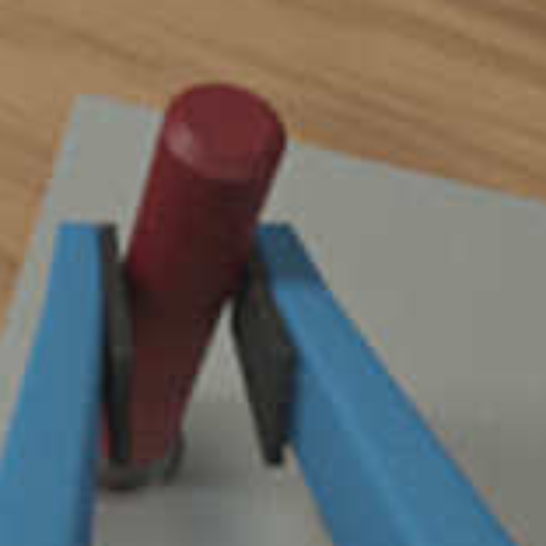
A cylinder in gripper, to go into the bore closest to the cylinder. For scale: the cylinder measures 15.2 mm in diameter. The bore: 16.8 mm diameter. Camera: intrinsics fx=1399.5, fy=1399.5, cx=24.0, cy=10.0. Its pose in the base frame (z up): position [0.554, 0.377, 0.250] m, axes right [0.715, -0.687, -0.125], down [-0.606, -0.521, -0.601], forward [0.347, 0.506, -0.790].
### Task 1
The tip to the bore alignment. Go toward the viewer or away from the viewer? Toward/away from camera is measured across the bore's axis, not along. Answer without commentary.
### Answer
Toward
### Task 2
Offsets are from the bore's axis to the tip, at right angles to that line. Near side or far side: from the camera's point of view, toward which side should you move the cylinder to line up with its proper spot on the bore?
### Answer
Near side
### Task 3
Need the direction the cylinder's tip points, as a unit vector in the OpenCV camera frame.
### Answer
[-0.10, 0.69, 0.72]
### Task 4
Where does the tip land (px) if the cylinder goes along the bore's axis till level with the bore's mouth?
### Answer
[126, 432]
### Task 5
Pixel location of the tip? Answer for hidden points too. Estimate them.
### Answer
[127, 426]
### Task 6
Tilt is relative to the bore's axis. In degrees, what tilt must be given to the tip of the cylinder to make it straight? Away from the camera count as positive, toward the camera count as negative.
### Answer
+10°
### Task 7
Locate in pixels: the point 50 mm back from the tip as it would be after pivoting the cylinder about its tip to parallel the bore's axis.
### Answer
[146, 296]
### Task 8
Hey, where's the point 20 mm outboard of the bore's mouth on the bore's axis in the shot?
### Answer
[126, 393]
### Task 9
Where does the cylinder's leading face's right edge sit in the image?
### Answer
[162, 434]
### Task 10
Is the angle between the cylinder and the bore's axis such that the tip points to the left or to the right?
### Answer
Left
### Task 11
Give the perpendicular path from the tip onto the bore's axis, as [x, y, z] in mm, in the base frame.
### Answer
[-1.3, 0.0, 0.1]
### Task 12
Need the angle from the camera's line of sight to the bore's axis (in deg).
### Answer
19°
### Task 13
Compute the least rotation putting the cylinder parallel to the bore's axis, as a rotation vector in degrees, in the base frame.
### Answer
[2, -11, -1]
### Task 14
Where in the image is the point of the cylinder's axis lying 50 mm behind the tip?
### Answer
[186, 246]
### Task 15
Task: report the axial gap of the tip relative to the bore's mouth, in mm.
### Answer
3 mm
